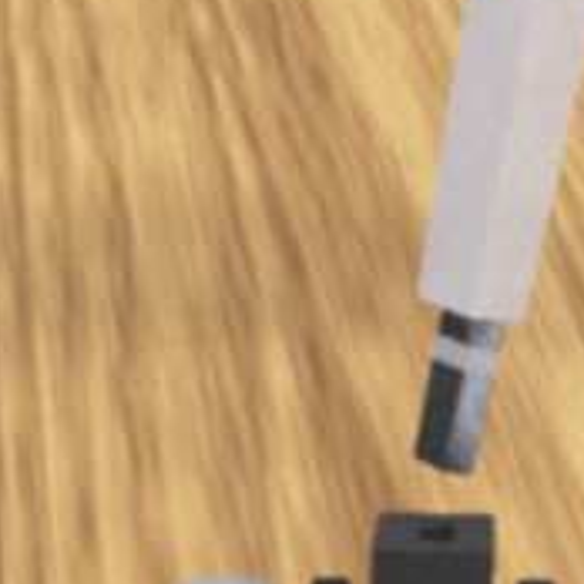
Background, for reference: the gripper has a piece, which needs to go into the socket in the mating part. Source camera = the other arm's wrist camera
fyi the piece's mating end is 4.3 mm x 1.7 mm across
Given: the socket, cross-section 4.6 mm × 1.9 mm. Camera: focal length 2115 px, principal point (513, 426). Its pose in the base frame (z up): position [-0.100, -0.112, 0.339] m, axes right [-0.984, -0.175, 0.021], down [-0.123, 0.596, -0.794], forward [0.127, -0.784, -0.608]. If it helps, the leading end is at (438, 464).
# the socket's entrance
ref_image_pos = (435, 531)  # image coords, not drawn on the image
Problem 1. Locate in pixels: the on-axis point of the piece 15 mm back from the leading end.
(492, 199)
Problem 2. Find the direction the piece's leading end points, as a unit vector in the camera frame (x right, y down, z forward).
[-0.20, 0.96, 0.20]
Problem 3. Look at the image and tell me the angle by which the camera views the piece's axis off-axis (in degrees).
76.8
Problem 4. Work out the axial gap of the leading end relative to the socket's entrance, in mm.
3.1
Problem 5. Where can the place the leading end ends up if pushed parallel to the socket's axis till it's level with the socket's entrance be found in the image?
(437, 519)
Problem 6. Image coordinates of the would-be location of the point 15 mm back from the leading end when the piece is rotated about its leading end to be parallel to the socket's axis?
(443, 193)
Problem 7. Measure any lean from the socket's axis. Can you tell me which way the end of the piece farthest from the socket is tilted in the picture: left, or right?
Right
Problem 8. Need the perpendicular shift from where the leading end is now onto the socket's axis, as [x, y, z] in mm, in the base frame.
[-0.4, 2.6, 1.3]
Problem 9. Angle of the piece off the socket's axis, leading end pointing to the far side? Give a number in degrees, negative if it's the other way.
2.0
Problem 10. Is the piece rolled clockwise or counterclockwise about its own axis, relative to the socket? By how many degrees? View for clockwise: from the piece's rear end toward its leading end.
40.9° counterclockwise
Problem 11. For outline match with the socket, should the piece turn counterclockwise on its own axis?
No
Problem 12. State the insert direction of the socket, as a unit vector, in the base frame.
[-0.08, 0.45, -0.89]
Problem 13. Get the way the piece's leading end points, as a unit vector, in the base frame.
[0.10, 0.45, -0.89]
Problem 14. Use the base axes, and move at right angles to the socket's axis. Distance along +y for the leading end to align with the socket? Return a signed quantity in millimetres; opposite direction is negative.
2.6
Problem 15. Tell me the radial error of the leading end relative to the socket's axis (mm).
3.0
